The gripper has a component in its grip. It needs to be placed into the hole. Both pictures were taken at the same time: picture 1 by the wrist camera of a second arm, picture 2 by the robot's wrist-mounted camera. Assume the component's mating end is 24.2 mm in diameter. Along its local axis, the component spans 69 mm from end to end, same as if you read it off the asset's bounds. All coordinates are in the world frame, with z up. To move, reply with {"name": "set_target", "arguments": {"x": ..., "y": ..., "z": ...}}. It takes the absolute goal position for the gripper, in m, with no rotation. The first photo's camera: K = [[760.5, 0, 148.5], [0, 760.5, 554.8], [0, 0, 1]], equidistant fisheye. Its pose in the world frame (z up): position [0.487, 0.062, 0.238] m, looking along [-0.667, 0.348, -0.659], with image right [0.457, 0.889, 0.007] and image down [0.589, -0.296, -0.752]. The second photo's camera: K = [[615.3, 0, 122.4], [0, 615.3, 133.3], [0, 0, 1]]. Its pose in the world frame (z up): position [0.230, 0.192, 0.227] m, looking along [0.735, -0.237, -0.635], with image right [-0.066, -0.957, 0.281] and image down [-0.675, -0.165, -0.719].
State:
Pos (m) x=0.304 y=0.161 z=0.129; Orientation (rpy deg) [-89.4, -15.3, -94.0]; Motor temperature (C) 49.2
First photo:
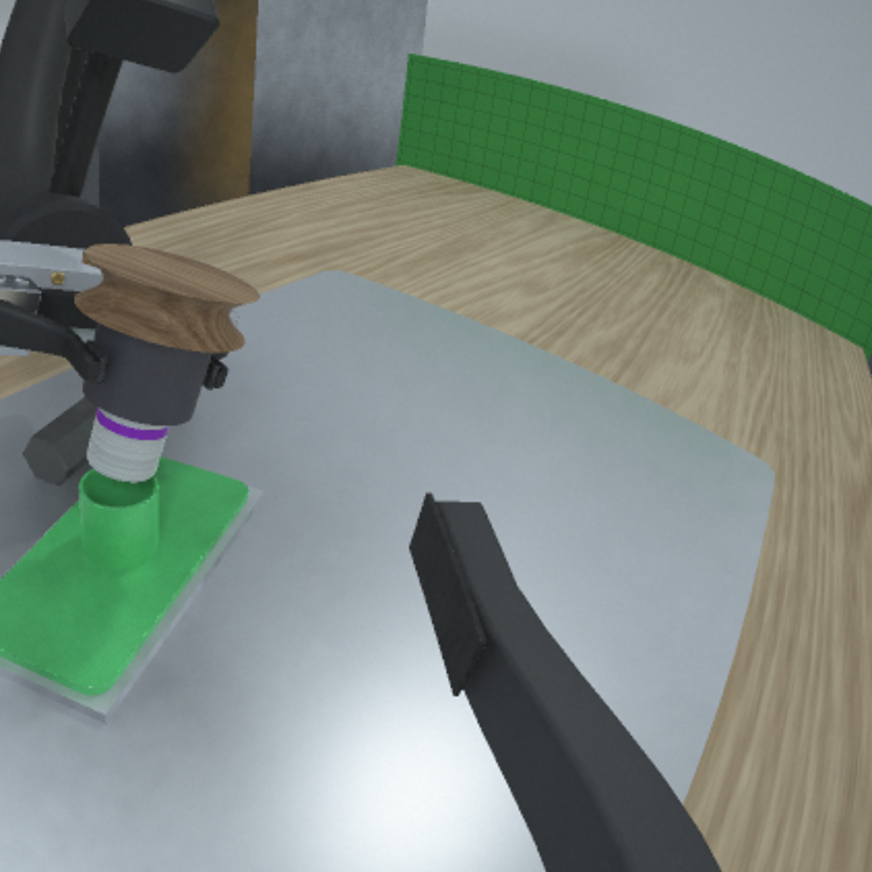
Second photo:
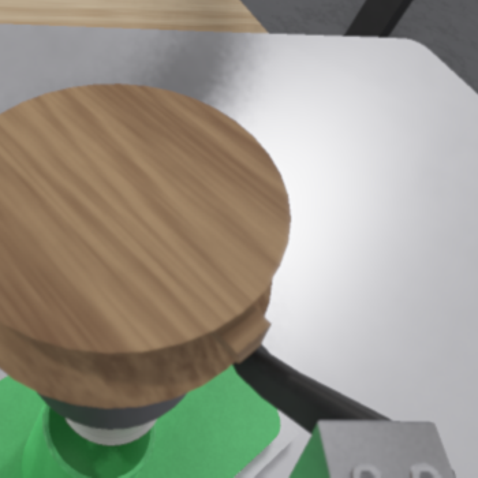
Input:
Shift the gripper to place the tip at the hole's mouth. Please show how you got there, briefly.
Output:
Now at x=0.304 y=0.161 z=0.129
Move by x=-0.002 y=0.000 z=-0.010
x: 0.304 - 0.002 = 0.302
y: 0.161 + 0.000 = 0.161
z: 0.129 - 0.010 = 0.119
Answer: {"name": "set_target", "arguments": {"x": 0.302, "y": 0.161, "z": 0.119}}
